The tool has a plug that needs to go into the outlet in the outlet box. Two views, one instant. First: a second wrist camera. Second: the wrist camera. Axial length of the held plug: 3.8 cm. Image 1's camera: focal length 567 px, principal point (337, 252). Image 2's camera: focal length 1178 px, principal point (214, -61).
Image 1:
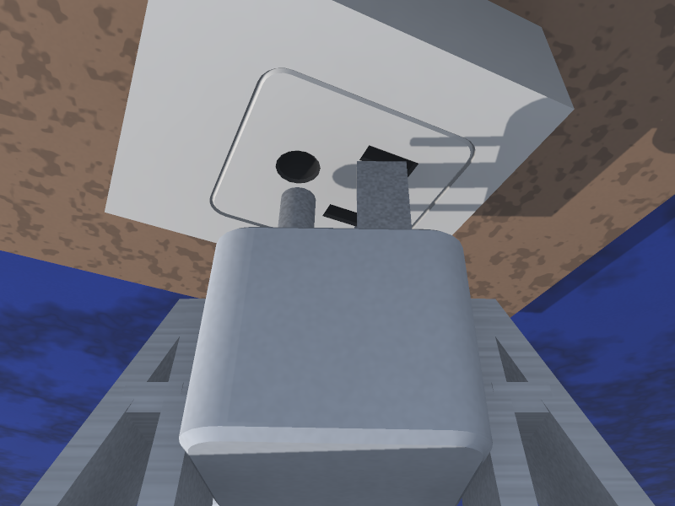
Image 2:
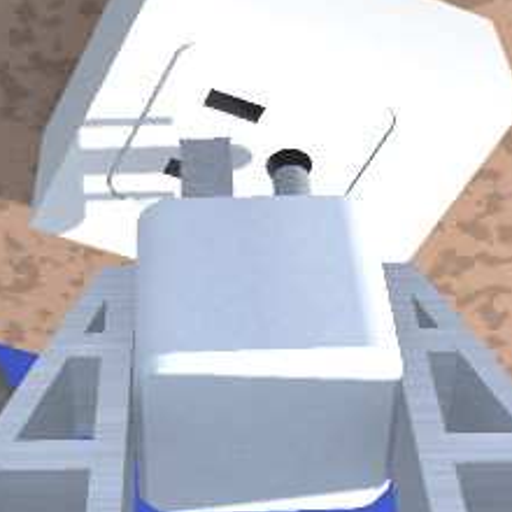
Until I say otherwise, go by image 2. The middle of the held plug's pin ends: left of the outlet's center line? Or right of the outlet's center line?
left
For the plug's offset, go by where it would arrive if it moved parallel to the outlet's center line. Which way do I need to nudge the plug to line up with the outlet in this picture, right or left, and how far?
Right, 0.8 mm
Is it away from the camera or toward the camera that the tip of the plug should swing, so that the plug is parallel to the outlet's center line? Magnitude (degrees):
away, 0.1°
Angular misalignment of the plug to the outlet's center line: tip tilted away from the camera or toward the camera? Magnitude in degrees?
toward, 0.1°
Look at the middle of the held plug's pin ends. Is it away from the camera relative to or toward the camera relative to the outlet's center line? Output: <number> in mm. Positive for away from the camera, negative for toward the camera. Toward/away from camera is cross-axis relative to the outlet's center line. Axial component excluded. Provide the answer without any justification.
0.6
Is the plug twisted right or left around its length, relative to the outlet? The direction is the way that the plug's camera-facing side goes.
left
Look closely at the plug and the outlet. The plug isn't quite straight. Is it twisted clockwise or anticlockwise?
anticlockwise
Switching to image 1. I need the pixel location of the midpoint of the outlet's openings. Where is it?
(336, 180)
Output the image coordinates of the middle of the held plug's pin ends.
(341, 197)
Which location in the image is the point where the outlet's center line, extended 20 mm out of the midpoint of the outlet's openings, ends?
(334, 296)
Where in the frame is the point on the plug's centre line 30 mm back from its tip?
(337, 404)
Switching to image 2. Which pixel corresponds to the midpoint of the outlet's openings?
(249, 152)
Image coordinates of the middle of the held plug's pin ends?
(244, 177)
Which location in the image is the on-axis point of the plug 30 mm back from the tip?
(261, 371)
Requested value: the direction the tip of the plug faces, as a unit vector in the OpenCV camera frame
[-0.04, -0.52, 0.85]
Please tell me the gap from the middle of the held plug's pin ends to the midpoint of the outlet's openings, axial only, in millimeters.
3.9 mm
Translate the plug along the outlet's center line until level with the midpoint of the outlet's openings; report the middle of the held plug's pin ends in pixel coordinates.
(243, 156)
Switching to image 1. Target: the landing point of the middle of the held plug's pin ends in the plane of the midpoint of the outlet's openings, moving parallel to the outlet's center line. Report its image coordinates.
(341, 177)
